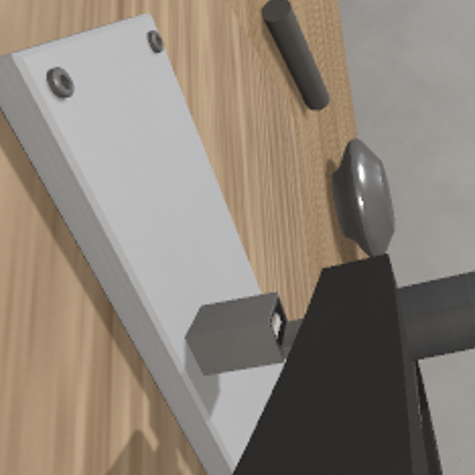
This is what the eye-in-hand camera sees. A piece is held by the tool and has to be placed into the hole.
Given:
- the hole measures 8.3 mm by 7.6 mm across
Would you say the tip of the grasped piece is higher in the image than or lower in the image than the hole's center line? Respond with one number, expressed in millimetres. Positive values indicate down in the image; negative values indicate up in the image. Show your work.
Tip at x=289, y=348, hole at x=280, y=326
Gap along the axis ≈ 1.9 mm
Pushed straight in, it lands at x=280, y=350
Its miss has a component of 23.4 px down in the image
Scale that way ≈ 5.03 px/mm
Offset = 23.4 / 5.03 = 4.7 mm
=> 4.7

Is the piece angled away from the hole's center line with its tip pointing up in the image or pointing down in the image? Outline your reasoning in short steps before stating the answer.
Tip at x=289, y=348
30 mm back along its center line: x=439, y=316
If it were straight, that would be at x=440, y=323
The difference has a component of 6.3 px up in the image
At about 5.3 px/mm, that's 6.3 / 5.3 = 1.2 mm
Its tail end leans asin(1.2 / 30) = 2° that way, so its tip points down in the image
=> Down
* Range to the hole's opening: 11.4 cm
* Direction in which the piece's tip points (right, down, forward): [-0.97, 0.22, 0.11]
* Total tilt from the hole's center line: 2 degrees
